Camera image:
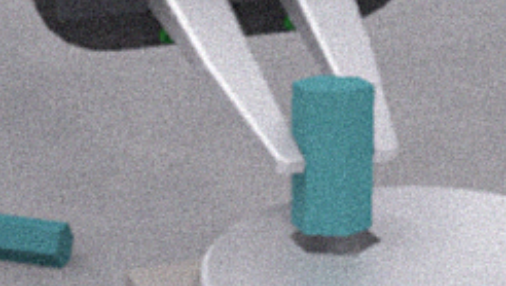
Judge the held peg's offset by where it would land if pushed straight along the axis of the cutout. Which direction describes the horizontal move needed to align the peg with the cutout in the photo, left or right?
Right
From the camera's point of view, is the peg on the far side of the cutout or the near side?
The far side
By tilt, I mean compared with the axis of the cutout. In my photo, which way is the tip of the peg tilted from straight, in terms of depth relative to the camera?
Toward the camera
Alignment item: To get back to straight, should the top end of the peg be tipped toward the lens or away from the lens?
The top end should be tipped 6° toward the lens.
